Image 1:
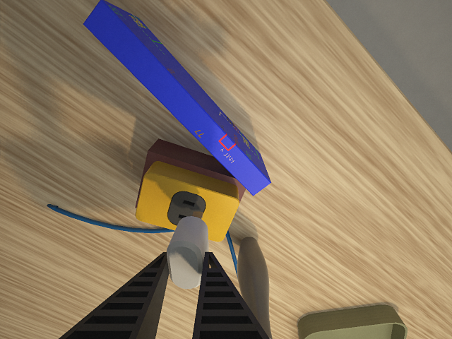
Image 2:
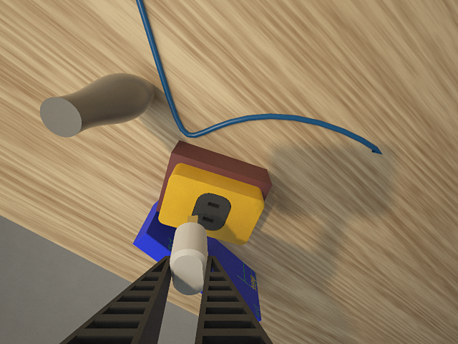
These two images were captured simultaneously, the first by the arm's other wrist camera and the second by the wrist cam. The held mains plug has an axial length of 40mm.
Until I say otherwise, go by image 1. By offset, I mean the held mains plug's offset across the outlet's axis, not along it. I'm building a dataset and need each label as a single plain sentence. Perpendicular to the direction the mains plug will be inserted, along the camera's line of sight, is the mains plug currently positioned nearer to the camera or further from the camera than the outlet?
It is positioned nearer to the camera.
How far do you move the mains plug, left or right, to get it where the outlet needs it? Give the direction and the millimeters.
9.8 mm left
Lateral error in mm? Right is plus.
9.8 mm
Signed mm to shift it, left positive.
9.8 mm
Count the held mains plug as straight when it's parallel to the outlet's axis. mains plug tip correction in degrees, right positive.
-4.6
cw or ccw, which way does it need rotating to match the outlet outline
cw
